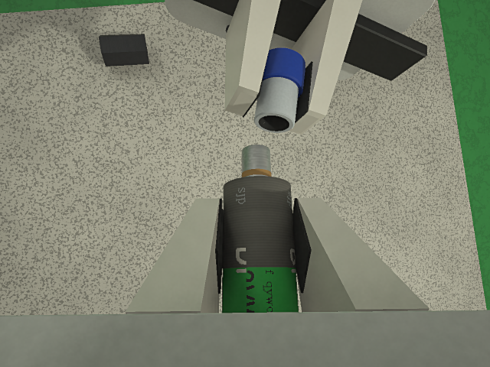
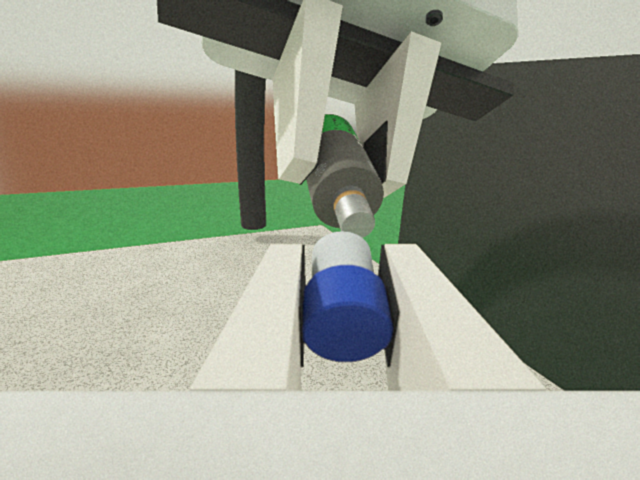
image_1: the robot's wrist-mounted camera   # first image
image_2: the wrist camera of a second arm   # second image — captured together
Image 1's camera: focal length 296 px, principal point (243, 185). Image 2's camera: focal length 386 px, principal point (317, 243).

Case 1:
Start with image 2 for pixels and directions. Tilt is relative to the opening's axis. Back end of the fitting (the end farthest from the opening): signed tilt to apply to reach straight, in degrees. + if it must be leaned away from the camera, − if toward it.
5°

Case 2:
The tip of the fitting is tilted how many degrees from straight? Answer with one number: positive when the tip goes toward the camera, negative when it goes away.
-5°

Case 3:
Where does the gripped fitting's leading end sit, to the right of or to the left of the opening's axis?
right

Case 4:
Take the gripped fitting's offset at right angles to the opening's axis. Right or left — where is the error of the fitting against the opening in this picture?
Right

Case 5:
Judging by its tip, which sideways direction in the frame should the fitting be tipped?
Left

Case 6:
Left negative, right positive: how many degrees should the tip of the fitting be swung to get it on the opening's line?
-8°

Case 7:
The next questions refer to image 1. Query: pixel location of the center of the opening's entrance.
(273, 123)

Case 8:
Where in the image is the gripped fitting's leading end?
(255, 150)

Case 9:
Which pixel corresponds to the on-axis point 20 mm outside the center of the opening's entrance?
(266, 180)

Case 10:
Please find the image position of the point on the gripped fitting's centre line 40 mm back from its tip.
(259, 284)

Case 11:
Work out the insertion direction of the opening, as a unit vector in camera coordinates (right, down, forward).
[0.15, -0.94, 0.29]

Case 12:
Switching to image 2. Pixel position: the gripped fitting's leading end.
(358, 225)

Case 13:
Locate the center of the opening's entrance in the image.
(341, 254)

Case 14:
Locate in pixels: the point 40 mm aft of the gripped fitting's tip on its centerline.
(331, 153)

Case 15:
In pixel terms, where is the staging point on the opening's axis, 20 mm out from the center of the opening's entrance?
(337, 209)

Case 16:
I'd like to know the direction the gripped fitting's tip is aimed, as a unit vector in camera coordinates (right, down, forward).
[0.15, 0.64, -0.76]

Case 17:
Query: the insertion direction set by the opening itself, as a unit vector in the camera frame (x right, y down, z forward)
[0.00, 0.59, -0.81]

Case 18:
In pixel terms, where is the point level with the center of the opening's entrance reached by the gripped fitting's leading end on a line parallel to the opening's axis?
(362, 253)

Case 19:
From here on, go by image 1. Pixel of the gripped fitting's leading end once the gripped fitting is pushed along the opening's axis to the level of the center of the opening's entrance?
(260, 118)

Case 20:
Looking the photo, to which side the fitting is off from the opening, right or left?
Left
